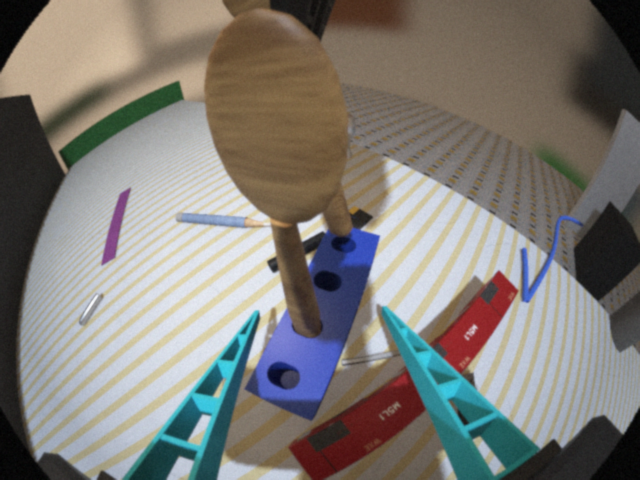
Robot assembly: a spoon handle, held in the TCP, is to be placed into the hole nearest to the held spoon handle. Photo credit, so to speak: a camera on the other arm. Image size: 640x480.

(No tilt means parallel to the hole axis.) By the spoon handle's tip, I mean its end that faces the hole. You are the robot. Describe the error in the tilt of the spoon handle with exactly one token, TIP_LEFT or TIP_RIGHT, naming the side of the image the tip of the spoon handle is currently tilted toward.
TIP_RIGHT
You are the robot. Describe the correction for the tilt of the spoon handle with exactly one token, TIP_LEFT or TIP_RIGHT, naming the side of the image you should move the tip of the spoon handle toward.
TIP_LEFT
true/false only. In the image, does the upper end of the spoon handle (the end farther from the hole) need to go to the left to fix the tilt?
false
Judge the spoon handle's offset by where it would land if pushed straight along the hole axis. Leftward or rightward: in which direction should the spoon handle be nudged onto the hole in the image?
Rightward
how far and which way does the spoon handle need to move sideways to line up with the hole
1.3 mm right
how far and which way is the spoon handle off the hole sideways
1.3 mm left
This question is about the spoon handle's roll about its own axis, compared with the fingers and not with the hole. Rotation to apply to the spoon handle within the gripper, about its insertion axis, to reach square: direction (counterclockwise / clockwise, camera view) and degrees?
counterclockwise, 12.4°
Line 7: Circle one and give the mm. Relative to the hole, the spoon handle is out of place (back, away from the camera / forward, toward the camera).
Forward, toward the camera, 1.4 mm
